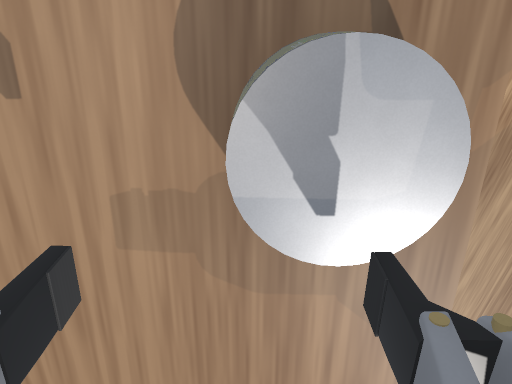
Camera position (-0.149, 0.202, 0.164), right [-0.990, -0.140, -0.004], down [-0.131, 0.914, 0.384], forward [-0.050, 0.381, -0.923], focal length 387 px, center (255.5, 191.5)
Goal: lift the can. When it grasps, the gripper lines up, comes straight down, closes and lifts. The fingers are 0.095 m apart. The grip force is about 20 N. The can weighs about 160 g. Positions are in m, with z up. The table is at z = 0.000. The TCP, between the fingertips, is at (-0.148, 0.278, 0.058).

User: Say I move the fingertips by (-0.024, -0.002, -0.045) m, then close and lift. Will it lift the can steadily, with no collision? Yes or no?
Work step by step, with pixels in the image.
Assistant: Open fingertips: (177, 217) and (395, 221)
Their height above the table: 0.013 m
Way in: a finger hits the can at (417, 238).
Answer: No

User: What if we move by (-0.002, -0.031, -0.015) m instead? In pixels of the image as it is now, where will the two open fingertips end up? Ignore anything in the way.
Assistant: (100, 169) and (385, 175)

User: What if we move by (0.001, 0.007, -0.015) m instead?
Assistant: (92, 265) and (348, 270)

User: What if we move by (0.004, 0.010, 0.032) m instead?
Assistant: (11, 375) and (376, 382)

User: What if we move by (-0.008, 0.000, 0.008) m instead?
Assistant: (91, 291) and (397, 297)
